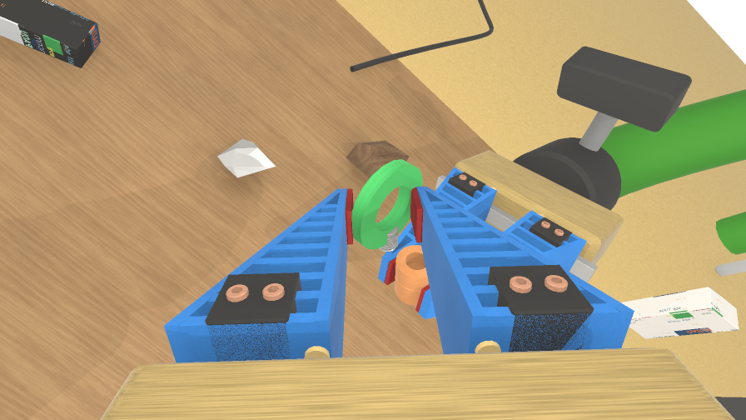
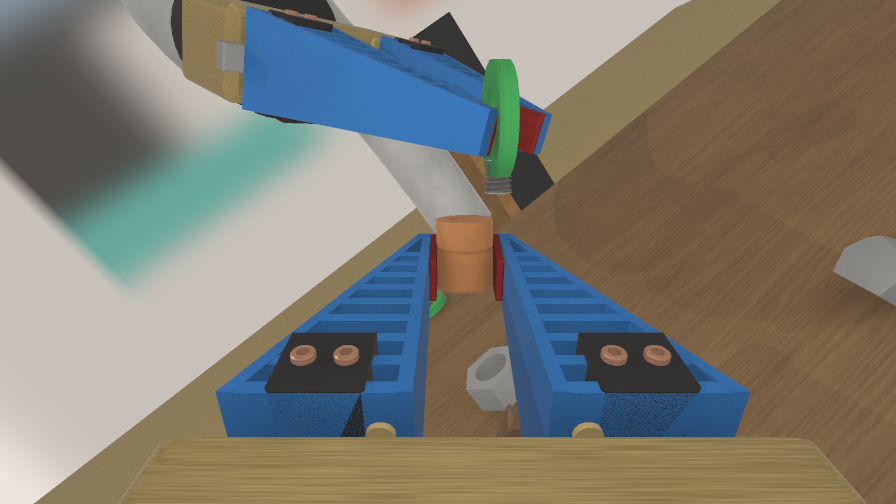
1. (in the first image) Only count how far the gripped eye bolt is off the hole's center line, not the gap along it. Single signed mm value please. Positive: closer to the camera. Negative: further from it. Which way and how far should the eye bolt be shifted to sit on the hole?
2.5

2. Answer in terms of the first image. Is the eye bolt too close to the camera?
No.

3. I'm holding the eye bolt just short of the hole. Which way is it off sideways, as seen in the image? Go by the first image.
Left.
